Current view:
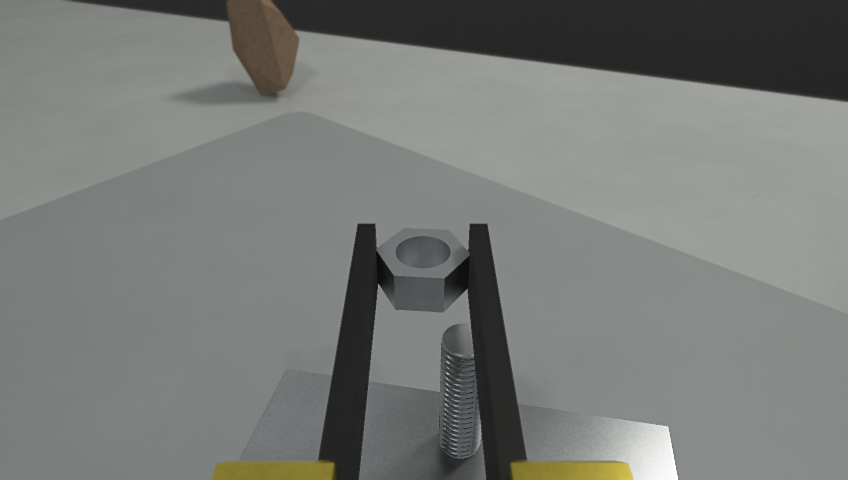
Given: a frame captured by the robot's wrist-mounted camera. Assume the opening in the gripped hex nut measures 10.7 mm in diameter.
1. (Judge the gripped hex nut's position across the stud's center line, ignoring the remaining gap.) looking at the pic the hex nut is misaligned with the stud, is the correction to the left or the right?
to the right
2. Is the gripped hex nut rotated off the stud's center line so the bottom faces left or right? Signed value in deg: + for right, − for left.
0
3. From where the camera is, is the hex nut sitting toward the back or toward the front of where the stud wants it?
back
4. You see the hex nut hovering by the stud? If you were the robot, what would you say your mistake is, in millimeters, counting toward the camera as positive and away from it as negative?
-5.7 mm
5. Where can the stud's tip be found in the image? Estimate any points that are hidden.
(465, 338)
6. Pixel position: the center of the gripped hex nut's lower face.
(422, 285)
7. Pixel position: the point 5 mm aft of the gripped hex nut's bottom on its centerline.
(423, 266)
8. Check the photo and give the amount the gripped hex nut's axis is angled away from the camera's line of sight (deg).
51
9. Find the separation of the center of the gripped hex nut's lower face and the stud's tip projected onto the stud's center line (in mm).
8.6
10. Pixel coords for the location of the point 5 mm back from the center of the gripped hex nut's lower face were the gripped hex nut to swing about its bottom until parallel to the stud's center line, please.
(423, 266)
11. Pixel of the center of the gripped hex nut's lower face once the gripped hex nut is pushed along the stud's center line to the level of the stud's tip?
(422, 317)
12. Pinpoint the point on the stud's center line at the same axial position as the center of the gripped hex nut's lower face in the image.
(467, 306)
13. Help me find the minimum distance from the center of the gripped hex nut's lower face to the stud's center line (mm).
10.5
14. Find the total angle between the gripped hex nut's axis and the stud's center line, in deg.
0
